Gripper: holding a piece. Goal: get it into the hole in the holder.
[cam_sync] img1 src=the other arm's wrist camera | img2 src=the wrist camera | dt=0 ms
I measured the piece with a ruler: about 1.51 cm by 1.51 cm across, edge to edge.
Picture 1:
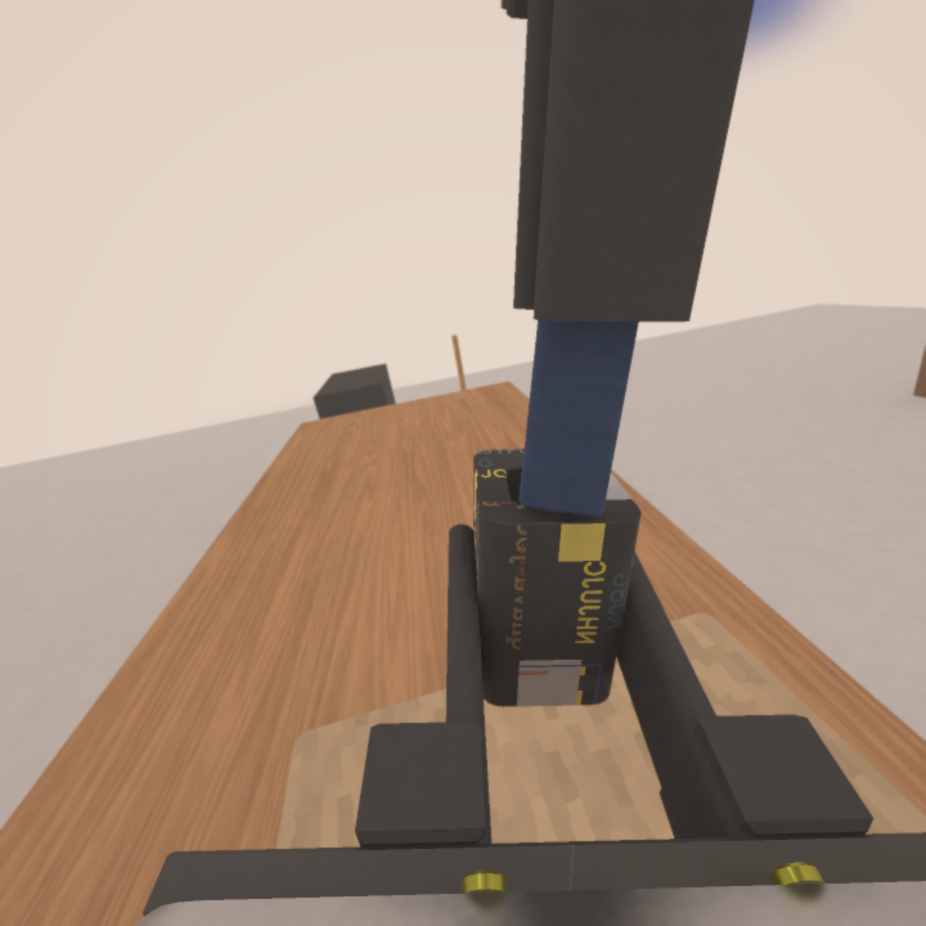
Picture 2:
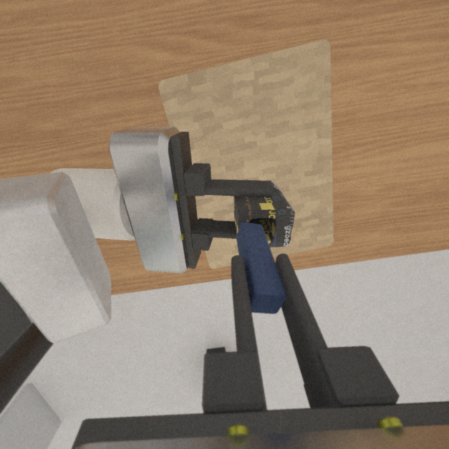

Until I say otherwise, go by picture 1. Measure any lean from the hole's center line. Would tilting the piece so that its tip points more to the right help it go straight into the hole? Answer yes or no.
yes

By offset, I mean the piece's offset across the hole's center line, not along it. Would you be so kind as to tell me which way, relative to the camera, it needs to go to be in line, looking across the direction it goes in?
Away from the camera

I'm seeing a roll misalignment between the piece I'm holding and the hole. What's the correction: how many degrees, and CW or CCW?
12° CCW

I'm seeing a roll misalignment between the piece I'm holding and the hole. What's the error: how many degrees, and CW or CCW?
12° CW

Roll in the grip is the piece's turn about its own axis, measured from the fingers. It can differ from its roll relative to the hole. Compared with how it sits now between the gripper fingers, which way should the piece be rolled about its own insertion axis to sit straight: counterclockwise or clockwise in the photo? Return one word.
counterclockwise

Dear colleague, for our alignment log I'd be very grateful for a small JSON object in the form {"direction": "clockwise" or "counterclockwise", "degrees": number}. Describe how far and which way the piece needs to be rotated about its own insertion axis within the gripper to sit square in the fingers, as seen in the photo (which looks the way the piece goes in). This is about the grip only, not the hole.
{"direction": "counterclockwise", "degrees": 12}

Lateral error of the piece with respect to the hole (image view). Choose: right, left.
Right

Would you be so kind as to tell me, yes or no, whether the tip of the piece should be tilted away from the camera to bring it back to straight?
Yes

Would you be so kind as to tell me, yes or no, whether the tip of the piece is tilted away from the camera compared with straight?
No

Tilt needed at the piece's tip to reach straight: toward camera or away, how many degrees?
Away, 2°
